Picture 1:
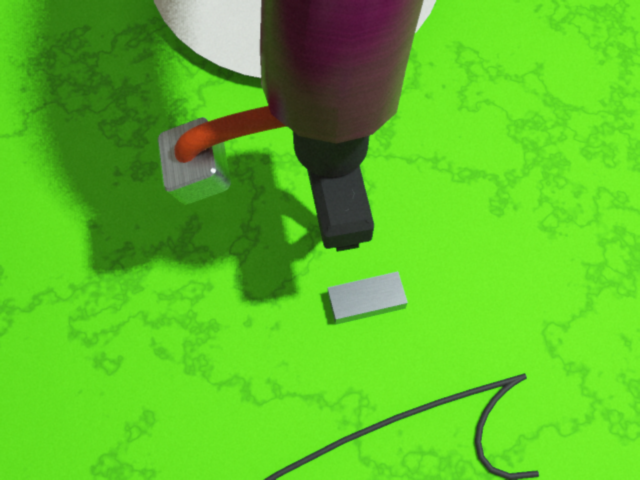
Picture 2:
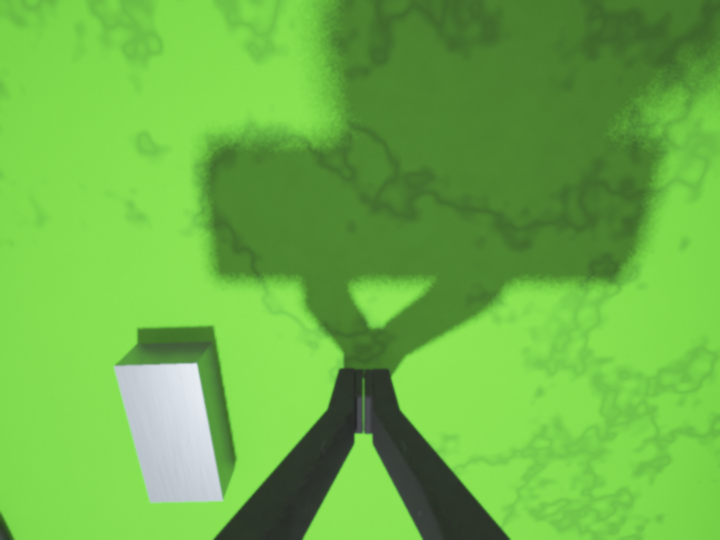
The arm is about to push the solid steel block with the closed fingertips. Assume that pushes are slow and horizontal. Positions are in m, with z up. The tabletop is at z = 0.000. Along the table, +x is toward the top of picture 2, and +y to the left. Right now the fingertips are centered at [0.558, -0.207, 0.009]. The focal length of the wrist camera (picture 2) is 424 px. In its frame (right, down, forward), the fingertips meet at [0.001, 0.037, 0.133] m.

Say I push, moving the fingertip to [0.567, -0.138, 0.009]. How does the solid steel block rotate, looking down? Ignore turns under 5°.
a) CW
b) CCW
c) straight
b

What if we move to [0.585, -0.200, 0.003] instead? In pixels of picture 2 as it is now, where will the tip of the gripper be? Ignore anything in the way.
[340, 300]

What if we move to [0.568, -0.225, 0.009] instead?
[420, 359]
